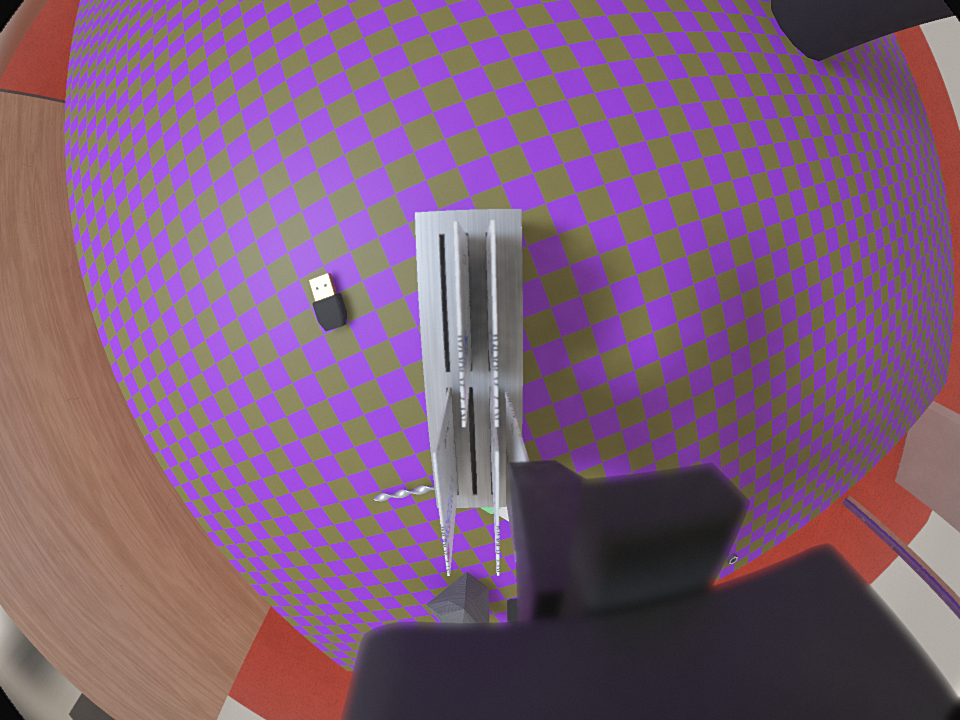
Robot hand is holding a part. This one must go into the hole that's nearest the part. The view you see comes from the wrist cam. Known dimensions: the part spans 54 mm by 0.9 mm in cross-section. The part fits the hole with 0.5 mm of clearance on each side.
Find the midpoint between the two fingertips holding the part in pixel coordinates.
(527,544)
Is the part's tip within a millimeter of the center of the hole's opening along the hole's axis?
no
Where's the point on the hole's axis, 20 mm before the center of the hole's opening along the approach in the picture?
(471,470)
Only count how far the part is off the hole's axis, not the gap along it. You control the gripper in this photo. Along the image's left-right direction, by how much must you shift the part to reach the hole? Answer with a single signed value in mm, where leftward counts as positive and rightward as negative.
+15 mm
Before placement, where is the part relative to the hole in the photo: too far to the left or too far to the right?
It's too far to the right.
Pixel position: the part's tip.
(506,451)
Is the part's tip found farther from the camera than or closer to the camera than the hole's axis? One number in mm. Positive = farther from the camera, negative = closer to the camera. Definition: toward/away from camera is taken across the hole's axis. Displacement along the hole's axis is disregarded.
-1
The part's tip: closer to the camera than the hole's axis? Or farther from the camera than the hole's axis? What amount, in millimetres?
closer, 1 mm
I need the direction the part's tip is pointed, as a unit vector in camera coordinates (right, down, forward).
[-0.05, -0.27, 0.96]
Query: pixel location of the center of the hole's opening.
(472,445)
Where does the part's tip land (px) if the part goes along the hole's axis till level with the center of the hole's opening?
(505,442)
